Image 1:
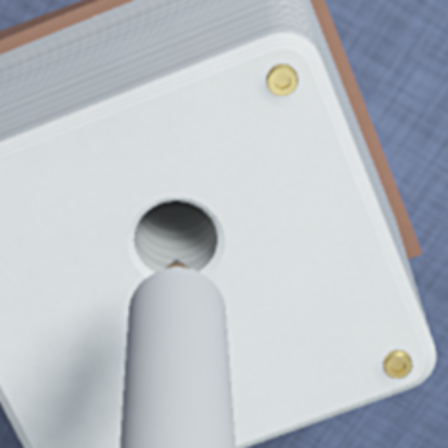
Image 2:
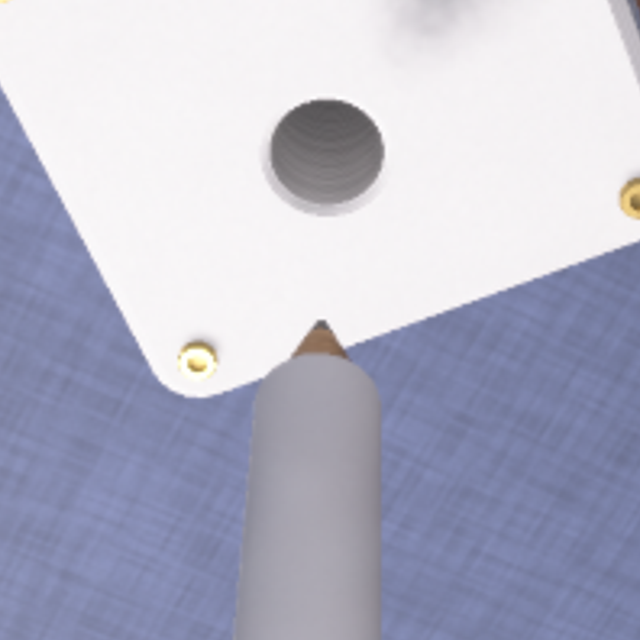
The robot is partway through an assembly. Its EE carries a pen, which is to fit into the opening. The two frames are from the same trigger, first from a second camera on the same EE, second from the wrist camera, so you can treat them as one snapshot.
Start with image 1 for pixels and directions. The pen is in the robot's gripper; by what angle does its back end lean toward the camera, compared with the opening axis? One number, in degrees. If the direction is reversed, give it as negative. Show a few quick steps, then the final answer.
Leading end at (176, 264)
30 mm back along its center line: (177, 375)
If it were straight, that would be at (176, 386)
The difference has a component of 10.0 px toward the camera
At about 8.6 px/mm, that's 10.0 / 8.6 = 1.2 mm
Its back end leans asin(1.2 / 30) = 2° that way, so its leading end points away from the camera
Final answer: 2
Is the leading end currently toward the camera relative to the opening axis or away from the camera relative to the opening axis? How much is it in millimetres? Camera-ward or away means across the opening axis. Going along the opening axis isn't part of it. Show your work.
Image 1: leading end at (176, 264), opening at (175, 242)
Image 2: leading end at (321, 324), opening at (326, 156)
Let g be the gap along the axis, d the offset away from image 1's camera, and s the offset to the right in image 1
s ≈ 0.1 mm
In image 1 it looks 2.6 mm out along the axis: 0.4 g + 0.91 d = 2.6
In image 2 it looks 15.3 mm out along the axis: 0.4 g - 0.92 d + 0.04 s = 15.3
Solving: g = 22.3 mm, d = -6.9 mm
Final answer: toward, 6.9 mm
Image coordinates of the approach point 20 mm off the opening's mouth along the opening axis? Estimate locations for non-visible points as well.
(175, 308)
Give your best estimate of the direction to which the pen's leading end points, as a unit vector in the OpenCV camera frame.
[-0.01, -0.37, 0.93]
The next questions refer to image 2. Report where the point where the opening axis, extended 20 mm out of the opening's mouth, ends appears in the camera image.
(323, 244)
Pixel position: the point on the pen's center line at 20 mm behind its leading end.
(316, 444)
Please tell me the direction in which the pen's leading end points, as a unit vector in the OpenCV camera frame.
[0.00, -0.54, 0.84]
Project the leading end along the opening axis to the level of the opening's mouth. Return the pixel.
(325, 220)
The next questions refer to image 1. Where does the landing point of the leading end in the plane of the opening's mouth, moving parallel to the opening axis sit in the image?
(177, 193)
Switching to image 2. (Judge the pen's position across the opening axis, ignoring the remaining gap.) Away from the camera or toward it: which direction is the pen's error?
Away from the camera.
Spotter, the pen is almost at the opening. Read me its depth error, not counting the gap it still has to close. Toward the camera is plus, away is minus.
-7.0 mm
